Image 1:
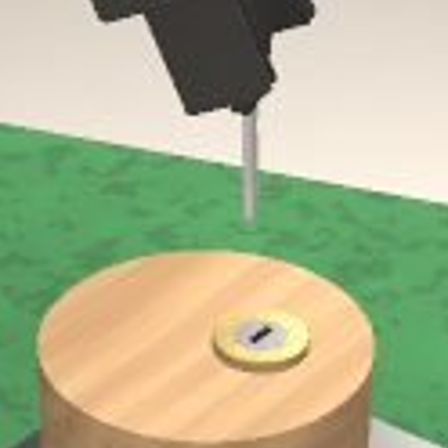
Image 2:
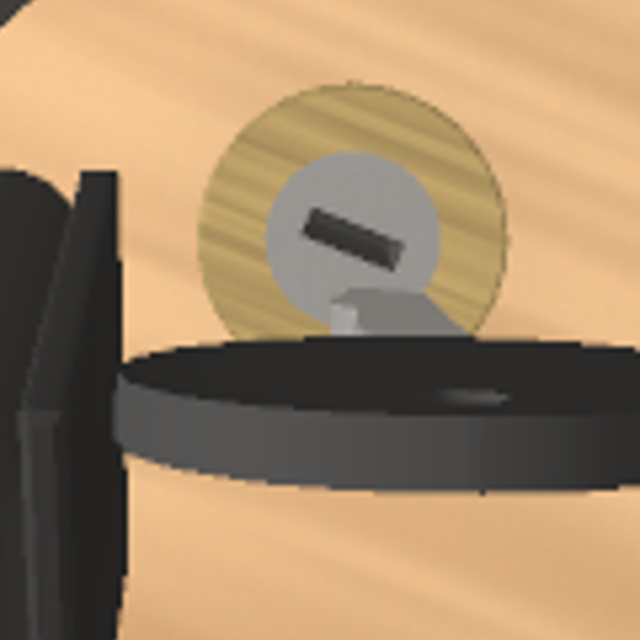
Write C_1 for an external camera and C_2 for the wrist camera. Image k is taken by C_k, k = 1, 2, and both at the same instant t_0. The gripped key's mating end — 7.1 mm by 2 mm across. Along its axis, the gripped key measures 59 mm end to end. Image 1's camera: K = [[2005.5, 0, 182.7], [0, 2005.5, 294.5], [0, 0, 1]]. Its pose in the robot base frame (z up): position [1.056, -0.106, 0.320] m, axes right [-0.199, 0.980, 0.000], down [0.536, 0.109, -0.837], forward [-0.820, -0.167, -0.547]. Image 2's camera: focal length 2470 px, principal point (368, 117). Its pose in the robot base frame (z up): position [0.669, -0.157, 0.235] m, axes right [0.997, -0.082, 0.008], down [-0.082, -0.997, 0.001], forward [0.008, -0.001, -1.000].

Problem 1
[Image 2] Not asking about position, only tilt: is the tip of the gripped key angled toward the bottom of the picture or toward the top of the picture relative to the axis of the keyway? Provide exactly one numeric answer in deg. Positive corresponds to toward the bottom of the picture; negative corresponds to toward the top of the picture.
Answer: -1
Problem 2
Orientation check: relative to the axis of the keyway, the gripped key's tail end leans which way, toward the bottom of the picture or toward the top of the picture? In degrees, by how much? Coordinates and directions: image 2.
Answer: 1° down
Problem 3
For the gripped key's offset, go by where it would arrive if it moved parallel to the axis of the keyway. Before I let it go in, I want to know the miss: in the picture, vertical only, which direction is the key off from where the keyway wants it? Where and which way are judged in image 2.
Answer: Down
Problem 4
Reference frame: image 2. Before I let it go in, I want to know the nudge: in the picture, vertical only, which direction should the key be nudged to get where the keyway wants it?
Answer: Up
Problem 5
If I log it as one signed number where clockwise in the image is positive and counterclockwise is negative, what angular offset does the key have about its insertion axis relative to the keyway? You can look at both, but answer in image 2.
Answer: -21°
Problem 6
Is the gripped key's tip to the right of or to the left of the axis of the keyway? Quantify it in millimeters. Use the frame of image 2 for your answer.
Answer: 1 mm right
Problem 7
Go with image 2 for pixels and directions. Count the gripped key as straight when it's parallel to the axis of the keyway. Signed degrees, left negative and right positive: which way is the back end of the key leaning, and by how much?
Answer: +4°
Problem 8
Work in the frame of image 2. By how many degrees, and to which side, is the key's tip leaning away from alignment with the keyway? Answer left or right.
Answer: 4 degrees, left
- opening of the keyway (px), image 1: (261, 334)
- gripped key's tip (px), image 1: (252, 220)
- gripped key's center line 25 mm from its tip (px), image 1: (250, 127)
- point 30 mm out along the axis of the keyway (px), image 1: (263, 226)
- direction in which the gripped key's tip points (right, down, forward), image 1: [0.04, 0.80, 0.59]
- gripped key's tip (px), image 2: (364, 304)
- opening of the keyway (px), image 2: (352, 239)
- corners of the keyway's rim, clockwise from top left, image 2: (312, 206), (405, 243), (393, 272), (300, 235)
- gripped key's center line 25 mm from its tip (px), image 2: (398, 352)
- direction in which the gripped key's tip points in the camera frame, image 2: [-0.07, -0.02, 1.00]
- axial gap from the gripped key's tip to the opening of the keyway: 31 mm
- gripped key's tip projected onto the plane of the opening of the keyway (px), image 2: (361, 272)
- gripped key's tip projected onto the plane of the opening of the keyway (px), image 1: (250, 334)
